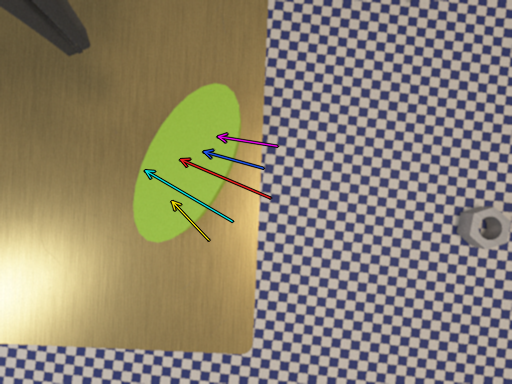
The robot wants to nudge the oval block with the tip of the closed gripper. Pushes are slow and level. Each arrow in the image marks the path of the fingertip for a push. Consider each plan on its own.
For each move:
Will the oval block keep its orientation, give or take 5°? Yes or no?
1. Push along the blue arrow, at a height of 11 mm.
No
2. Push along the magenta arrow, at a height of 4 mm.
No
